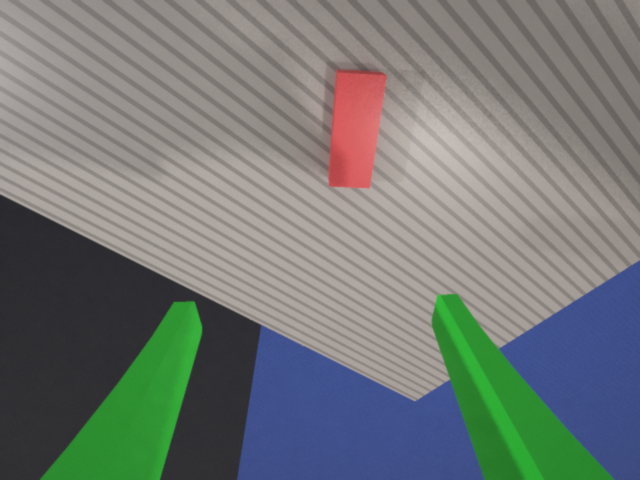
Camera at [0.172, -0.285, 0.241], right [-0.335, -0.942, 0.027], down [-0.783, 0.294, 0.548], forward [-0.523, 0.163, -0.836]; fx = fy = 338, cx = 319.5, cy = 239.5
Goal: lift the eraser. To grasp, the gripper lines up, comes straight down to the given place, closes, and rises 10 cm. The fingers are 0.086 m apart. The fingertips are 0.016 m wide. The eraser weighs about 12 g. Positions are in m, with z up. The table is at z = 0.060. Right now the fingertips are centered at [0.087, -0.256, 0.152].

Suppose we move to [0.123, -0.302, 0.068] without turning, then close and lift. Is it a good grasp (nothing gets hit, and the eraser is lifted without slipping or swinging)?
Yes
